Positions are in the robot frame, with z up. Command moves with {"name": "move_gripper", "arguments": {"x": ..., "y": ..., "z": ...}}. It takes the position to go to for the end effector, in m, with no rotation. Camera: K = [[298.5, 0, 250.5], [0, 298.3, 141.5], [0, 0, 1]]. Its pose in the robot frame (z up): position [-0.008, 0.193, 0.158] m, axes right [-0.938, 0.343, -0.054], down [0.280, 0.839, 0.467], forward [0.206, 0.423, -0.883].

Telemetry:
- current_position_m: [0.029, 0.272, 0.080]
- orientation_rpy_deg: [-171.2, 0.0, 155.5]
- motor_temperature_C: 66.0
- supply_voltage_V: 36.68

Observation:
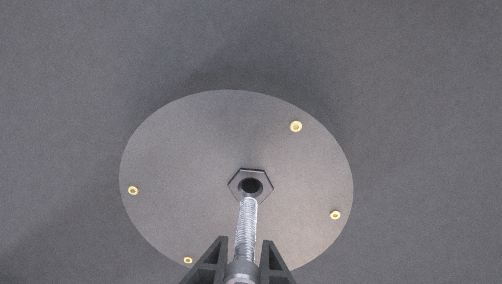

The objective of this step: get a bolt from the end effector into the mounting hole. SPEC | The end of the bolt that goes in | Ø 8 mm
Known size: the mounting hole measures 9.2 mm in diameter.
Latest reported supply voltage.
36.68 V
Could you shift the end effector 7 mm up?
{"name": "move_gripper", "arguments": {"x": 0.029, "y": 0.272, "z": 0.087}}
